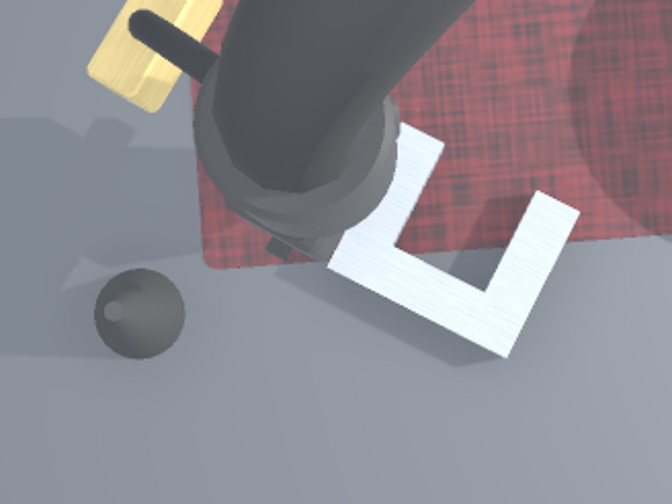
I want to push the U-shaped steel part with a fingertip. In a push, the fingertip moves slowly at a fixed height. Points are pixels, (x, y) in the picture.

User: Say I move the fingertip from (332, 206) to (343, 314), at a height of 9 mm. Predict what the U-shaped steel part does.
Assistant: It slides, and turns counterclockwise by about 20° (seen from above).

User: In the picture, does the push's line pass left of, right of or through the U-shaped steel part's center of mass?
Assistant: Left of it

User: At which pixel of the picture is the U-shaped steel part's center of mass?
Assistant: (447, 253)

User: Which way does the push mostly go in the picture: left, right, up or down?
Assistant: down
